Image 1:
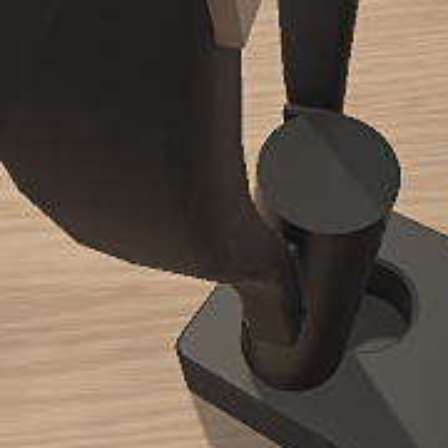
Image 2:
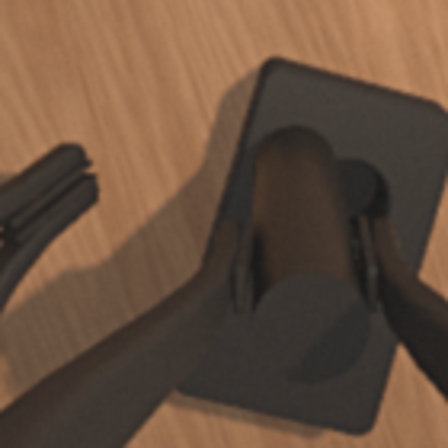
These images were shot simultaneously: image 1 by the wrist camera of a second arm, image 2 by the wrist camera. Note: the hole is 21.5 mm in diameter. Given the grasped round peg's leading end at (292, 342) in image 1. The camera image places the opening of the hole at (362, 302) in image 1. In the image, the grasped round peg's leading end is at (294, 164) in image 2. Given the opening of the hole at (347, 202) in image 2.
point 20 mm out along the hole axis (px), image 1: (364, 252)
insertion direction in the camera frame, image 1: [0.12, 0.58, 0.81]
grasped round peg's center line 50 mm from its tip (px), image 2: (306, 279)
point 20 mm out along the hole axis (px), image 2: (360, 232)
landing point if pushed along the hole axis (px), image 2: (293, 160)
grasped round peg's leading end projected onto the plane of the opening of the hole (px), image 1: (292, 349)
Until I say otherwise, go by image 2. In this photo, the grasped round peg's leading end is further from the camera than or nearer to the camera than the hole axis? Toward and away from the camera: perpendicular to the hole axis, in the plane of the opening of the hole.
nearer
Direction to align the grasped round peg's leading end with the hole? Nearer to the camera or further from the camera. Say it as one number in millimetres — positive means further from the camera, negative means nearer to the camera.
15.3
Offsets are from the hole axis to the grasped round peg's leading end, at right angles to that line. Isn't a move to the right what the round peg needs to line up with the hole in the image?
Yes
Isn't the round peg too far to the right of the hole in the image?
No
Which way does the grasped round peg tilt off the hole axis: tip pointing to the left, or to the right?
right
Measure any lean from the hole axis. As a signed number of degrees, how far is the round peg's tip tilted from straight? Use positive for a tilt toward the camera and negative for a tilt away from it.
+6°
